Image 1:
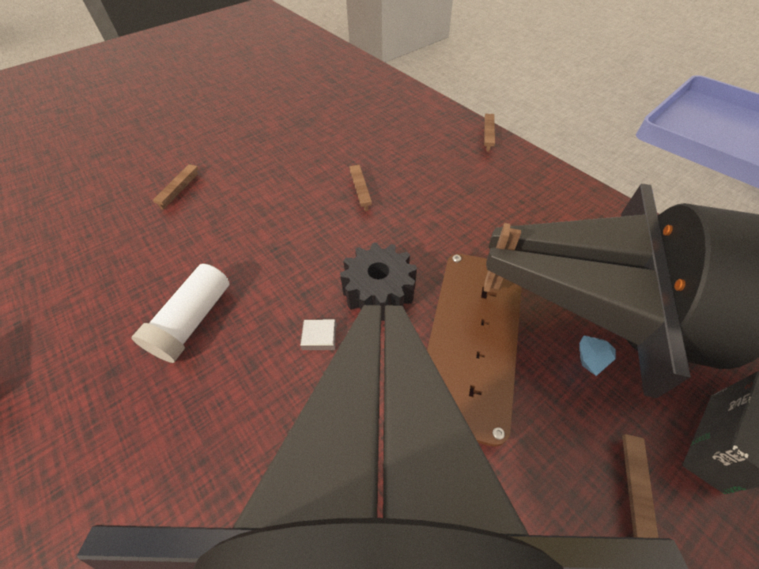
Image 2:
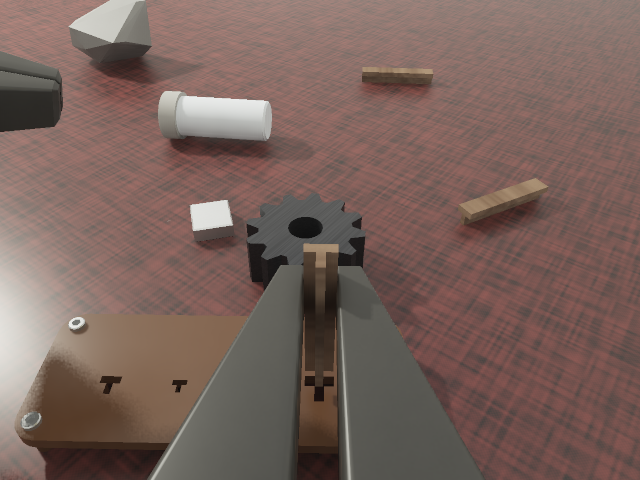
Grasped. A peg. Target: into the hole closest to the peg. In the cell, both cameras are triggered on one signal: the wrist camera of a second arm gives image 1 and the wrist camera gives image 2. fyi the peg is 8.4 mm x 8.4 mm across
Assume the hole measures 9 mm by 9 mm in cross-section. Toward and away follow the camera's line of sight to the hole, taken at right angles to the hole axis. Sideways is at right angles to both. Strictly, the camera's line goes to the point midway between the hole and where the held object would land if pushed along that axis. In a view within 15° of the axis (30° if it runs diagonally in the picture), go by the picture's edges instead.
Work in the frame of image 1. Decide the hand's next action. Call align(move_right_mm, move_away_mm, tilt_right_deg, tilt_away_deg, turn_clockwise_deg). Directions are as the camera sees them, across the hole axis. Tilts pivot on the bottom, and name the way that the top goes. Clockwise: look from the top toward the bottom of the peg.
align(0.0, 0.1, 0, 0, 0)
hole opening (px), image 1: (489, 293)
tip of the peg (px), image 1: (491, 286)
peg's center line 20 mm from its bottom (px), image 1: (499, 265)
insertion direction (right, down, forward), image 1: [0.02, 0.59, 0.81]
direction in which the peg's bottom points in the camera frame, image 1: [0.02, 0.59, 0.81]
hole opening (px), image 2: (319, 388)
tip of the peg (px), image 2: (319, 374)
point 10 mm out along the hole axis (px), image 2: (319, 368)
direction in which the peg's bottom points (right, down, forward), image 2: [0.00, 0.76, 0.65]
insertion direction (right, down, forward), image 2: [0.00, 0.76, 0.65]
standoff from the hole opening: 7 mm
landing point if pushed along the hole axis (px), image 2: (318, 388)
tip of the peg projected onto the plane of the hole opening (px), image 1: (489, 293)
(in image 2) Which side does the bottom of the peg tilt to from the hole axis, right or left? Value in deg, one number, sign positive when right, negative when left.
0
